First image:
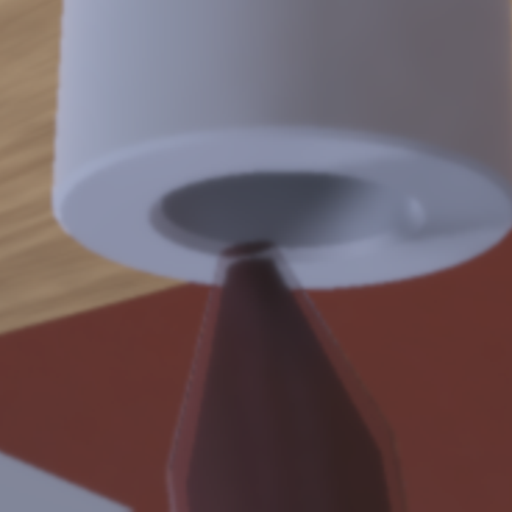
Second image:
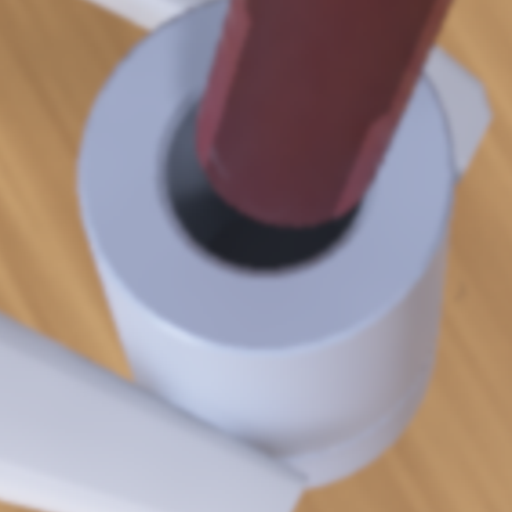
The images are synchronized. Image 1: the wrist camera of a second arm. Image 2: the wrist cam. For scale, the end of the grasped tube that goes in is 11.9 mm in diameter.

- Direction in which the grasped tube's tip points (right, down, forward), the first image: [-0.17, -0.89, 0.42]
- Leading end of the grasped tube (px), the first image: (247, 248)
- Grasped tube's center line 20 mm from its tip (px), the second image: (312, 76)

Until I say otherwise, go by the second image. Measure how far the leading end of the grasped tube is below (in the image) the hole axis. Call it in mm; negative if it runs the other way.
2

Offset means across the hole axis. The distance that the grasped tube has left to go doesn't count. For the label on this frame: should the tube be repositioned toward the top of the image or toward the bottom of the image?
Top

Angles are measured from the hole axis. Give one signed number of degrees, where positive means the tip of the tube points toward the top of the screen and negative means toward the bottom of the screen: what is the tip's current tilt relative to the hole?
-7

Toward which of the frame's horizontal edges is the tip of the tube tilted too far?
Toward the bottom edge

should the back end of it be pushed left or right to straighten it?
left
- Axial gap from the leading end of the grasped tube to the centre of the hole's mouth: 1 mm
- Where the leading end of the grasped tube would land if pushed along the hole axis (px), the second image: (268, 202)
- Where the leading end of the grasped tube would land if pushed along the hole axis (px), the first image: (247, 226)
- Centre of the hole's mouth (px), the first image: (286, 219)
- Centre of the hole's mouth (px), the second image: (267, 167)
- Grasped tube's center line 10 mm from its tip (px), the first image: (278, 439)
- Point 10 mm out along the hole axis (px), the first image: (285, 408)
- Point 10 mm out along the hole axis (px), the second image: (263, 125)
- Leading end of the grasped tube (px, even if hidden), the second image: (268, 198)
